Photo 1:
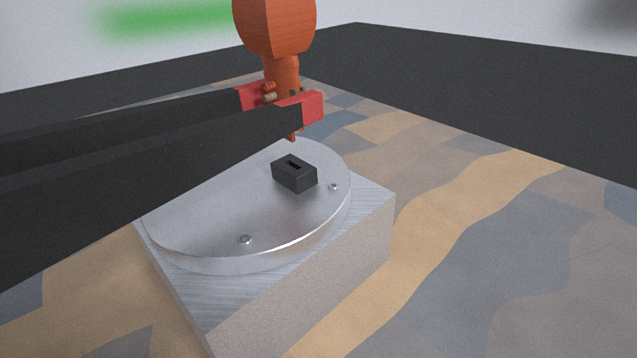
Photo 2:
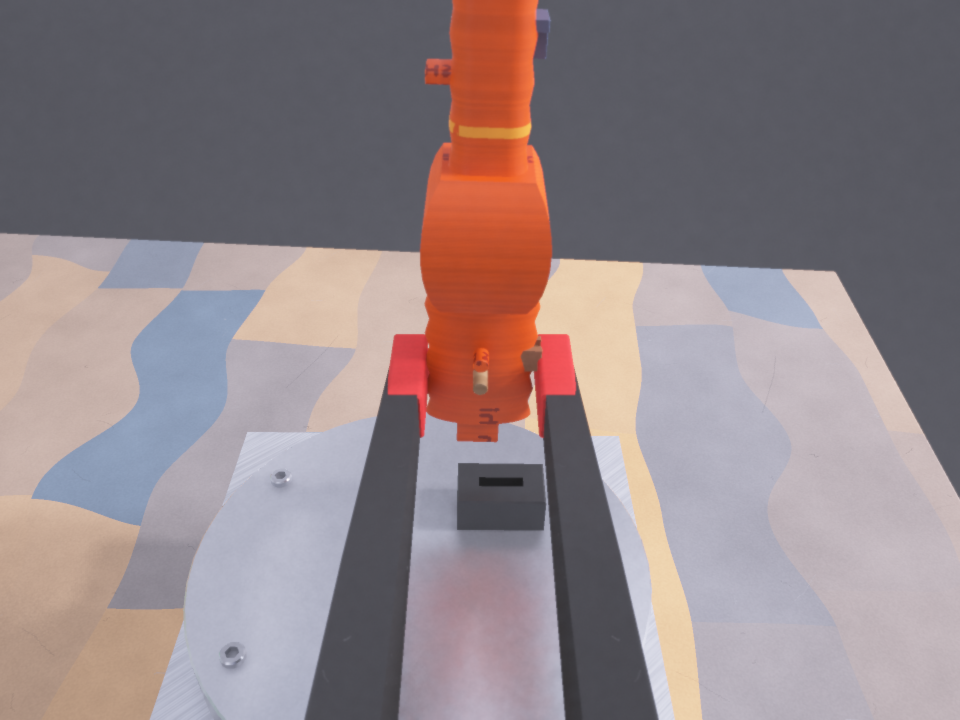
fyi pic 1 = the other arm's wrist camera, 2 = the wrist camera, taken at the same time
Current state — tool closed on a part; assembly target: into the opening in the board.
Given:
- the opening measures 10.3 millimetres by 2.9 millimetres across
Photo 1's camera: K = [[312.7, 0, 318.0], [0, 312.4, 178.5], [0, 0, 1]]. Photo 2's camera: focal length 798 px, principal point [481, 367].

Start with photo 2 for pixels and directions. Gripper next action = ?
Move the part 6 mm right and 3 mm closer to the camera. Then guide it straight in.
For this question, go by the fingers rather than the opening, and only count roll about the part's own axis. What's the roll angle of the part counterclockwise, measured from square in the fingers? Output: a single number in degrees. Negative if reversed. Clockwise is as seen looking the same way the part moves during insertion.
0
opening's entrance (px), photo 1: [292, 164]
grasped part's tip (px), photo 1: [287, 139]
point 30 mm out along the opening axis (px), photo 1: [286, 105]
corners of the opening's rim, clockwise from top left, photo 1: [284, 162], [288, 159], [302, 167], [297, 170]
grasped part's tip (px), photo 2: [477, 439]
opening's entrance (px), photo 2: [501, 481]
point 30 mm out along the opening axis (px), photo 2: [505, 381]
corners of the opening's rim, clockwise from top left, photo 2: [478, 477], [523, 477], [523, 486], [478, 486]
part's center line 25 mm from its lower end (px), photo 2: [480, 351]
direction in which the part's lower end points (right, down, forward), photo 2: [-0.03, 0.79, 0.62]
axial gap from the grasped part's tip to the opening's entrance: 11 mm
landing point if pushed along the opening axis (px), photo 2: [476, 472]
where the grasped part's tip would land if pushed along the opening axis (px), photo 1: [290, 158]
